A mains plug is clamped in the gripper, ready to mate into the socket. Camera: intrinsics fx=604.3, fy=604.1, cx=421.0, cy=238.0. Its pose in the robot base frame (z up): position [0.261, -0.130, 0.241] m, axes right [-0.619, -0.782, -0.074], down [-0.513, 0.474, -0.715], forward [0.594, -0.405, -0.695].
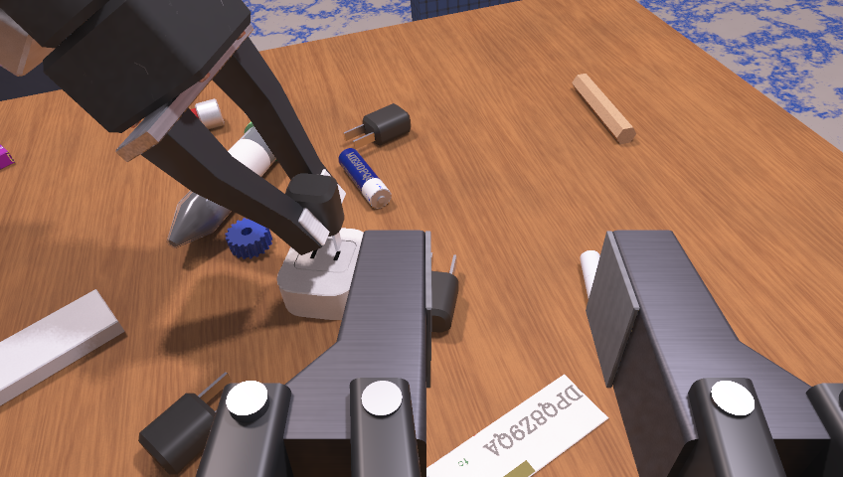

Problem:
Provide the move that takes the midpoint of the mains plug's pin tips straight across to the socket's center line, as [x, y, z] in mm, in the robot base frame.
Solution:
[3.6, 0.6, 0.0]

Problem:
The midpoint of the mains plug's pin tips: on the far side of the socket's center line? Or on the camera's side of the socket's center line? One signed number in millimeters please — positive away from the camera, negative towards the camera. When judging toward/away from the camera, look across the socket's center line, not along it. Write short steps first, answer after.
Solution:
Tip at [326, 245], socket at [325, 254]
Gap along the axis ≈ 8.9 mm
Pushed straight in, it lands at [330, 257]
Its miss has a component of 4.2 px towards the camera
Scale that way ≈ 1.34 px/mm
Offset = 4.2 / 1.34 = 3.1 mm
Final answer: -3.1

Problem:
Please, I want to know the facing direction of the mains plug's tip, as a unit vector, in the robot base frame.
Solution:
[0.10, -0.05, -0.99]

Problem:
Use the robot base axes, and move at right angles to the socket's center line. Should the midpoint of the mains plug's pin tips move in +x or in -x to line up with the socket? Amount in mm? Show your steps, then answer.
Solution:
Move right ≈ -1.9 mm, along [-0.37, -0.93, 0.00]
Move away from the camera ≈ 3.1 mm, along [0.93, -0.37, 0.00]
x: -1.9 × -0.37 + 3.1 × 0.93 = 3.6 mm
Final answer: 3.6 mm +x

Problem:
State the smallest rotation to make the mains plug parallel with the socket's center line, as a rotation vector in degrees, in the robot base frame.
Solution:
[3, 6, 0]

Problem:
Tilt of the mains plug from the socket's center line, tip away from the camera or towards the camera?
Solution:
away

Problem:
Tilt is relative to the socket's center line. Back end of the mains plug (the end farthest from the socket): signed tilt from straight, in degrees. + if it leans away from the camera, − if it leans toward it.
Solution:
-7°

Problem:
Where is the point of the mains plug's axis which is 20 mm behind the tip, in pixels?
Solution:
[319, 219]

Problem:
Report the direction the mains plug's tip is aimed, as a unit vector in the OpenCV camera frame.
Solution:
[0.05, 0.63, 0.77]

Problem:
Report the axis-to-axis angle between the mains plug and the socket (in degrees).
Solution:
7
